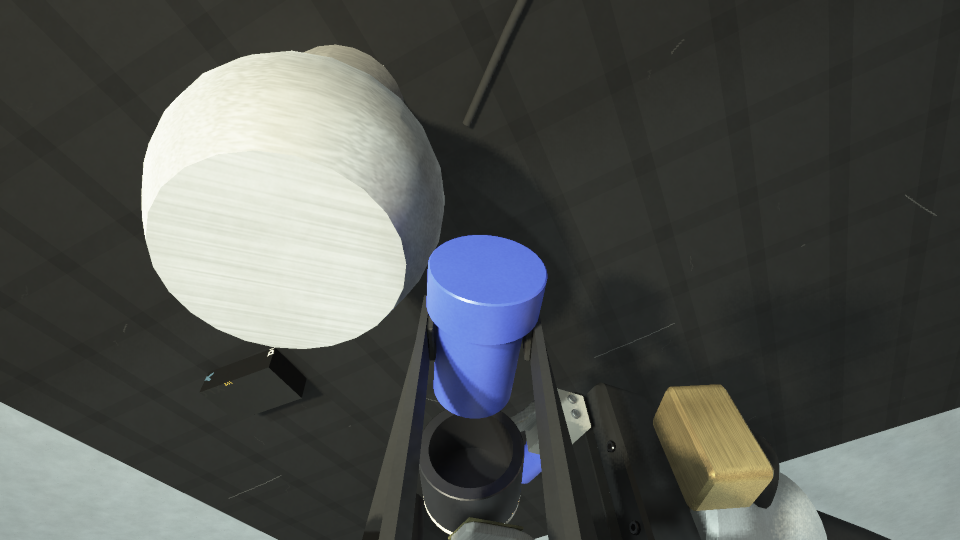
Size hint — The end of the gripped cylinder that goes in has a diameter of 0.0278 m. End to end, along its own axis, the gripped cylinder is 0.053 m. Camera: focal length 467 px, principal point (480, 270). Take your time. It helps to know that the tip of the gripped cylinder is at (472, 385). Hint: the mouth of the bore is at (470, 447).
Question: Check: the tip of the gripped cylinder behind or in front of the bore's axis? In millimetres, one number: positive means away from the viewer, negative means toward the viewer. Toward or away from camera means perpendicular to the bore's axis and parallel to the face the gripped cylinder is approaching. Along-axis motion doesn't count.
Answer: 11.2
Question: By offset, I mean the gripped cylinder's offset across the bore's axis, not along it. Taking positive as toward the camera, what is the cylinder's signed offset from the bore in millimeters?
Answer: -11.2 mm
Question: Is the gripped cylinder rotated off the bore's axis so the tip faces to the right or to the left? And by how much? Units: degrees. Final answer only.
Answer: Left, 5°
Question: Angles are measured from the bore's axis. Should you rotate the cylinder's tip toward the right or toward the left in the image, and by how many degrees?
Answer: Toward the right, 5°
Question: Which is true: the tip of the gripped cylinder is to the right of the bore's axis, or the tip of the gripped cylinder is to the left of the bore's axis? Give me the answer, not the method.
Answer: Right
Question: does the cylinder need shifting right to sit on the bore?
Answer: no
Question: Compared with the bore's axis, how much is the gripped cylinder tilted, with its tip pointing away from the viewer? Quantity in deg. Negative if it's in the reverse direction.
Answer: -1
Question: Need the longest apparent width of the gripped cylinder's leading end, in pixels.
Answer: 78 px
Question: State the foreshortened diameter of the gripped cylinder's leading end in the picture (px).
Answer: 61 px
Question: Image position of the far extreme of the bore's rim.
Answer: (470, 411)
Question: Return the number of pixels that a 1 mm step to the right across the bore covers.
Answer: 2.7
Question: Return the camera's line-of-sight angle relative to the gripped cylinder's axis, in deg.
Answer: 40°
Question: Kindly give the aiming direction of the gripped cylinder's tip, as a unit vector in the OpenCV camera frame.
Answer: [-0.10, 0.81, 0.59]
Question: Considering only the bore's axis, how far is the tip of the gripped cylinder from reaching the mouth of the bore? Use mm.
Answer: 20.7 mm
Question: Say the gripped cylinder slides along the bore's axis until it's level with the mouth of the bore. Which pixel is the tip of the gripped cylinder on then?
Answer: (473, 420)
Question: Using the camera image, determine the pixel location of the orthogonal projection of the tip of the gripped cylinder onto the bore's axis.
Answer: (470, 412)
